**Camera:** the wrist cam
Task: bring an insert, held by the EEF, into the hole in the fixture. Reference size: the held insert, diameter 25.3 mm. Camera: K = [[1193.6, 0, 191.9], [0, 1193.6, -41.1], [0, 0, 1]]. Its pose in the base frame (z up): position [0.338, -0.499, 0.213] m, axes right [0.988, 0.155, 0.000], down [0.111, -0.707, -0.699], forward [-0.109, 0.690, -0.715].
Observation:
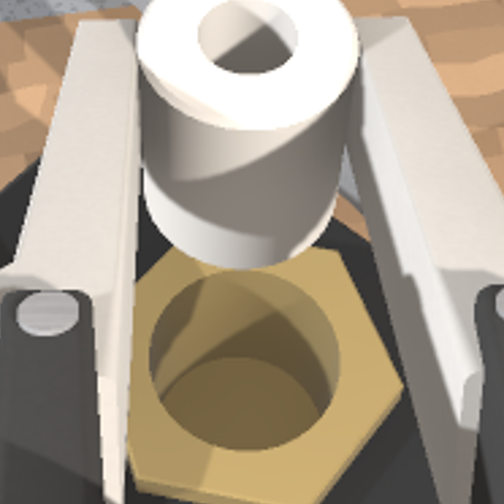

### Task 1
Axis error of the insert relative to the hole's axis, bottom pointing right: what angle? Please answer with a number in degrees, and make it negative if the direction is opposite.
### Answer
0
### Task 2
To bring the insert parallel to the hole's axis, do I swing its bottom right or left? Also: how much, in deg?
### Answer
0°
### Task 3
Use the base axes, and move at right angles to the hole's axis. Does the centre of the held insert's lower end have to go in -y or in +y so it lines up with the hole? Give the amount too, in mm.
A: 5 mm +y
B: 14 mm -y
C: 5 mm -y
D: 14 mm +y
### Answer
B
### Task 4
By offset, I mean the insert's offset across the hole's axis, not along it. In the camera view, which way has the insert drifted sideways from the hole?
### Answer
To the left
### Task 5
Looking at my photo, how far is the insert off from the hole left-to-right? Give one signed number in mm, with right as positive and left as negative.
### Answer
-2 mm
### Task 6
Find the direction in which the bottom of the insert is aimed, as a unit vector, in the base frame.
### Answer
[0.00, 0.00, -1.00]
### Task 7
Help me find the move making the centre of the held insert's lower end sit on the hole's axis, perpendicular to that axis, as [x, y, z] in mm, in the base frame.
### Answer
[2.9, -14.3, 0.0]
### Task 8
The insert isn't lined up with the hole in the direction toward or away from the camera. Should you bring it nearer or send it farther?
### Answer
Nearer
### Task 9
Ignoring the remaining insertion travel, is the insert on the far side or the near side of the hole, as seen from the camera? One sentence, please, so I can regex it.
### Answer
It is on the far side.
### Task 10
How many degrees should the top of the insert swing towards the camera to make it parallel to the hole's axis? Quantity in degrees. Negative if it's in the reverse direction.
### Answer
0
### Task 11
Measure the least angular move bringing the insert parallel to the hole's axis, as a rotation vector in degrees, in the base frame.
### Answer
[0, 0, 0]
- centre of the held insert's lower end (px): [240, 182]
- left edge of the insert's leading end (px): [144, 176]
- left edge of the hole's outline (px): [149, 348]
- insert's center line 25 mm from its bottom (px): [246, 61]
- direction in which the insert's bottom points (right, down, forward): [0.00, 0.70, 0.72]
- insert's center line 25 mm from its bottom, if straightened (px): [246, 61]
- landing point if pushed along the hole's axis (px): [236, 258]
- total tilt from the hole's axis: 0°
